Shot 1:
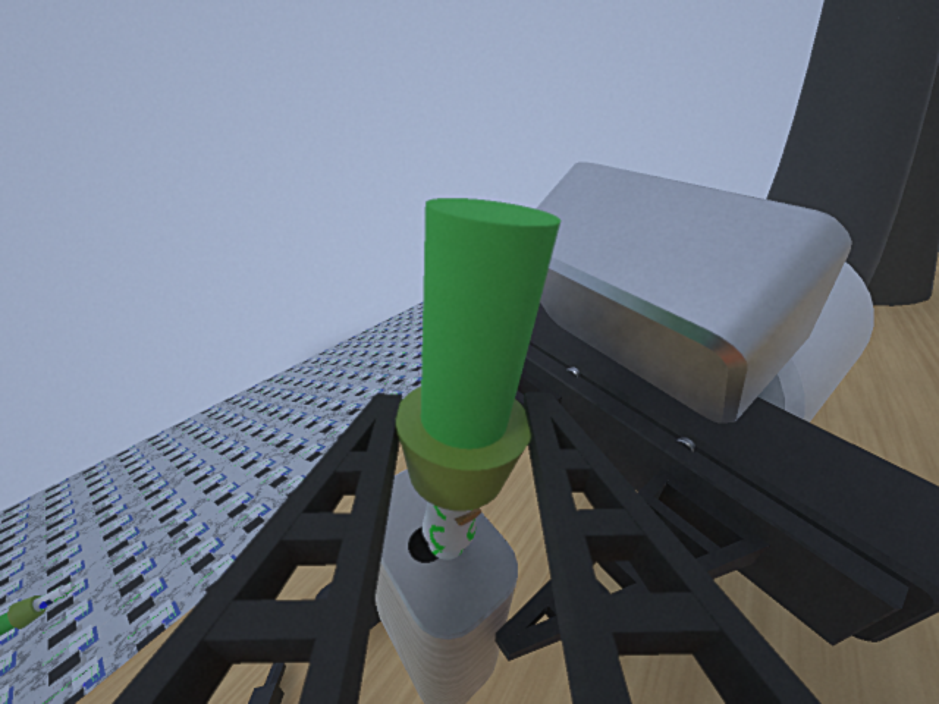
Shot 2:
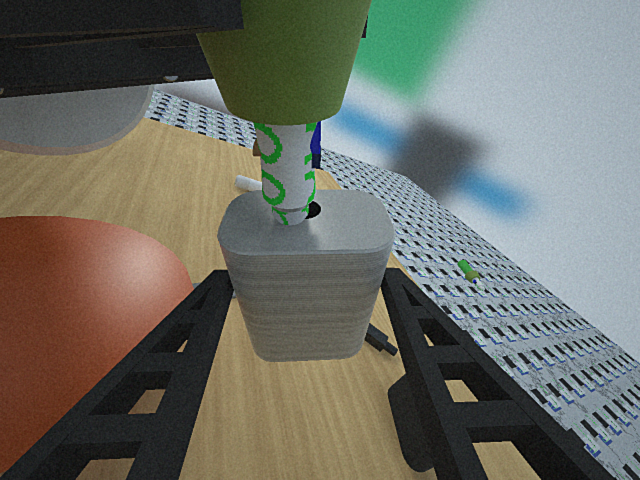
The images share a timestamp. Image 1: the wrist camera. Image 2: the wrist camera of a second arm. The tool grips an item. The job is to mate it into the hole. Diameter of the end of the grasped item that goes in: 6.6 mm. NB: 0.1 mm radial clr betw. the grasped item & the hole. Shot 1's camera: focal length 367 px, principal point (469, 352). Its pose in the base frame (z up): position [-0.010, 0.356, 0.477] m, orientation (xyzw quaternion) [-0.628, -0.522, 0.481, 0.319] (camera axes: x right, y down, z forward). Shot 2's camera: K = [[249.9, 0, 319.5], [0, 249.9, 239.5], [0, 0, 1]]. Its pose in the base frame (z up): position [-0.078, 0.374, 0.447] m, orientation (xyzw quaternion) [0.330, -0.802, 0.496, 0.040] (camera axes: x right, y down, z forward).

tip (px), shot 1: (446, 544)
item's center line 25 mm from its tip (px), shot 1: (461, 441)
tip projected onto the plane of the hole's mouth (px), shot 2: (290, 216)

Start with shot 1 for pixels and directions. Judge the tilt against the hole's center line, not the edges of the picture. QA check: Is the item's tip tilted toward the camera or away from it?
The tip is tilted 3° toward the camera.

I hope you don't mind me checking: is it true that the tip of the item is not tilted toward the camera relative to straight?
No
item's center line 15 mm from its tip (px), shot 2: (286, 134)
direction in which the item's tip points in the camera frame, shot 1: [-0.11, 0.86, 0.50]

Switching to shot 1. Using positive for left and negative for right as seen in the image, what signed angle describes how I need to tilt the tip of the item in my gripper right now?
-4°

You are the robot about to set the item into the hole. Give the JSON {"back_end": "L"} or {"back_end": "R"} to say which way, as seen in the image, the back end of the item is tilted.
{"back_end": "R"}
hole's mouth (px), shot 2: (303, 208)
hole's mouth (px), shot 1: (426, 543)
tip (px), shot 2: (290, 215)

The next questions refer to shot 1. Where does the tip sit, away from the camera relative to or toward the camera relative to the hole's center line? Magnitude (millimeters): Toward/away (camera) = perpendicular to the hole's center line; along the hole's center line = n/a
0.5 mm toward
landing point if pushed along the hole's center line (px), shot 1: (446, 545)
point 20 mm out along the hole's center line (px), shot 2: (301, 91)

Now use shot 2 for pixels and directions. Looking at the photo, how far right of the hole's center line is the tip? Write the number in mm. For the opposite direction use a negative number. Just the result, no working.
-2.5

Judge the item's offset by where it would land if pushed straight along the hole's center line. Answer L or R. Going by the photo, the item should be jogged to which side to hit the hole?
R
